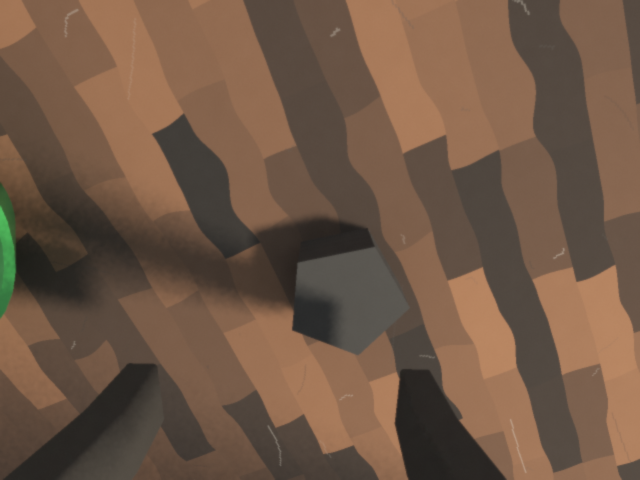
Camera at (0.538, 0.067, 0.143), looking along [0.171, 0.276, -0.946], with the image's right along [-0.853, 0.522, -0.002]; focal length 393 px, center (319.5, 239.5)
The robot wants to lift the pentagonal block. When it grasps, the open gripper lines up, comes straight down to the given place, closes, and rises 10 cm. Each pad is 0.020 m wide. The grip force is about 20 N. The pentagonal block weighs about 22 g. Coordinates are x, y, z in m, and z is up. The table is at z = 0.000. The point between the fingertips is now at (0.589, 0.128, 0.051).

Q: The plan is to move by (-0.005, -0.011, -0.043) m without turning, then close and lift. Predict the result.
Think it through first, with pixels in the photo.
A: Open fingertips: (197, 289) and (376, 293)
Their height above the table: 0.008 m
Way in: a finger hits the pentagonal block at (384, 284).
Answer: A finger hits the pentagonal block on the way in.
